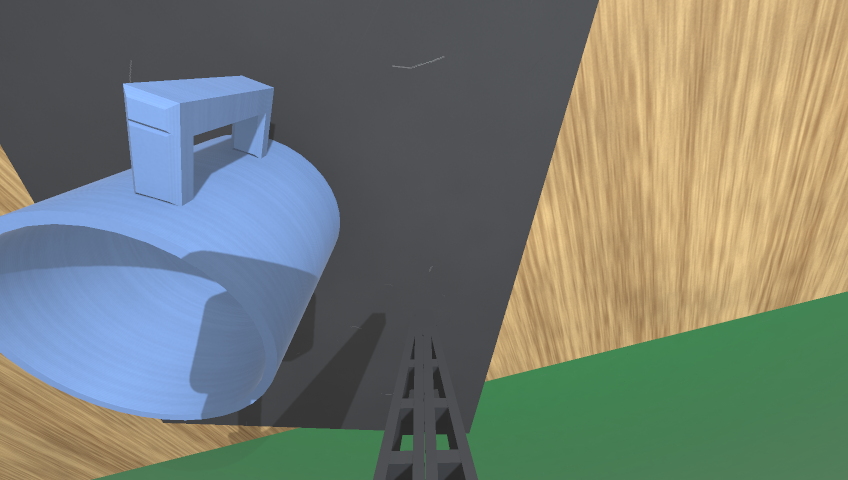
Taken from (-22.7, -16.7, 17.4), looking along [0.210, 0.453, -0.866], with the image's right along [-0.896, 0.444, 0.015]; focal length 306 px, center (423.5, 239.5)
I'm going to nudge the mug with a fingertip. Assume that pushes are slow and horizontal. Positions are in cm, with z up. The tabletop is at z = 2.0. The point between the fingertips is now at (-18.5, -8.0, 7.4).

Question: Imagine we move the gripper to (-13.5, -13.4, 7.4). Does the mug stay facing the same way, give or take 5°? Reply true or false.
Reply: true
